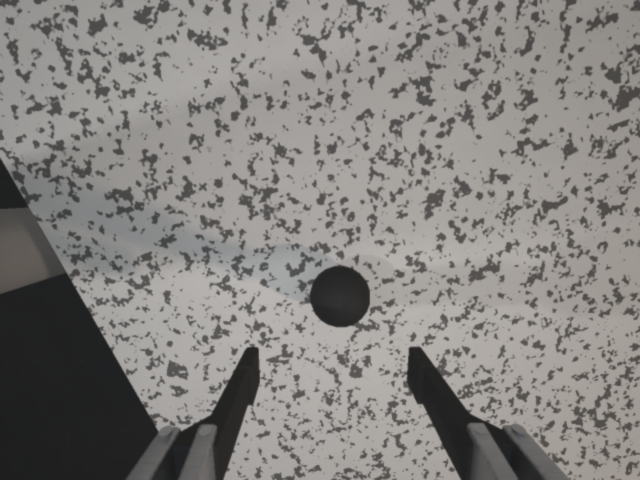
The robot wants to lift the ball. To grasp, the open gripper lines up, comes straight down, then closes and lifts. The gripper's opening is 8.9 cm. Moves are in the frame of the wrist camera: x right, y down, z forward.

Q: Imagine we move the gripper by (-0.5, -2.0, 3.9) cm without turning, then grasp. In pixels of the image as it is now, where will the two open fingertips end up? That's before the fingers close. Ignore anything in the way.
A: (265, 314) and (383, 313)

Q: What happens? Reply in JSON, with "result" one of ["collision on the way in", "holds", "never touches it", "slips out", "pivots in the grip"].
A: {"result": "slips out"}

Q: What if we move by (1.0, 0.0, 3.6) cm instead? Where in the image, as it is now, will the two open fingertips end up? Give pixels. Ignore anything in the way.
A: (284, 342) and (405, 341)

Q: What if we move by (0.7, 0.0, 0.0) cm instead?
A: (271, 364) and (418, 364)
